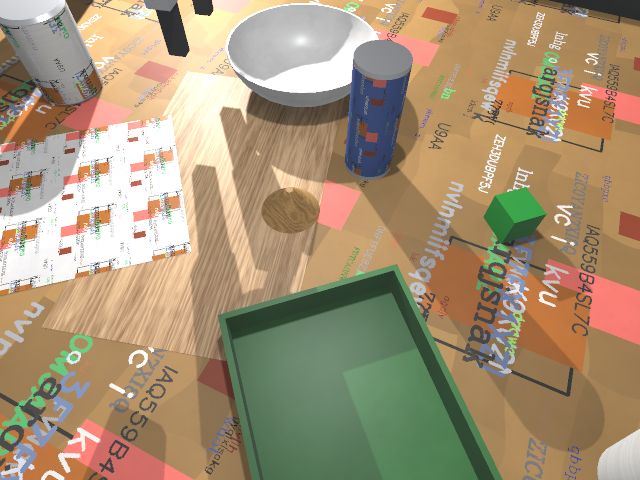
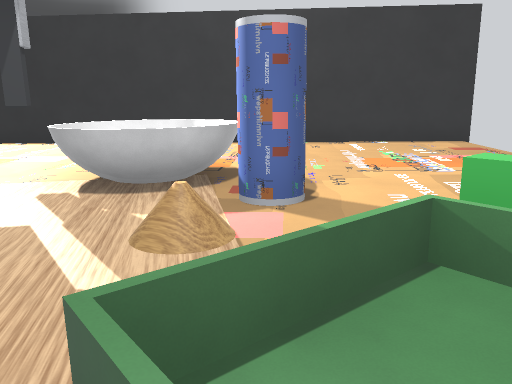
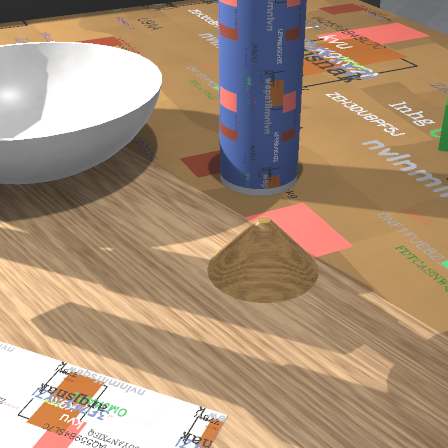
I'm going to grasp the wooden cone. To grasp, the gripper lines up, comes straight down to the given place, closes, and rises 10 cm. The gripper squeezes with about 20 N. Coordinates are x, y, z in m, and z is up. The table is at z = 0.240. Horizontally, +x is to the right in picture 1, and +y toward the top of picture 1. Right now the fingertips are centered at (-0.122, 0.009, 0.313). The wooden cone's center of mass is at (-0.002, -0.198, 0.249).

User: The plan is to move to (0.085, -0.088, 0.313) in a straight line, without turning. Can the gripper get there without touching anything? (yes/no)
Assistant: no
